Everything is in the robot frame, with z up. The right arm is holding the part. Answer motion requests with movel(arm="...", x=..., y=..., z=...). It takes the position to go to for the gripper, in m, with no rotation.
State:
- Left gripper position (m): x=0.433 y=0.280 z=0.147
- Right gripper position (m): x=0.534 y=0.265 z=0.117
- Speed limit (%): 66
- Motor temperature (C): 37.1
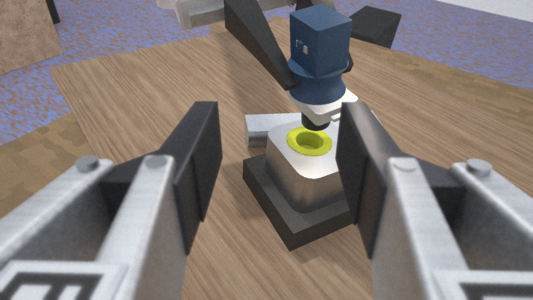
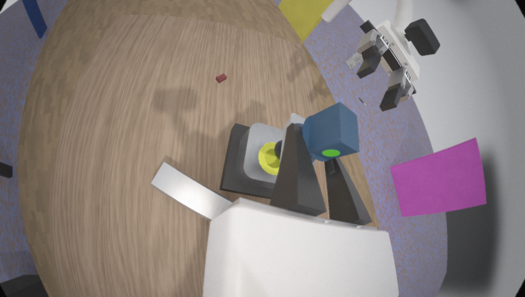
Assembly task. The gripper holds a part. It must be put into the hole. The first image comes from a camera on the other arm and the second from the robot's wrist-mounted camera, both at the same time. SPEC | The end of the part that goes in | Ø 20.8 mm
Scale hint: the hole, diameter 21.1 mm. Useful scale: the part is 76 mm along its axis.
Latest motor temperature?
37.1 C
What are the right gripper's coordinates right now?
x=0.534 y=0.265 z=0.117
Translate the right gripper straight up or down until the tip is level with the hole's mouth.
movel(arm="right", x=0.534, y=0.265, z=0.099)
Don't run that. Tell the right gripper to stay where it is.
movel(arm="right", x=0.534, y=0.265, z=0.117)
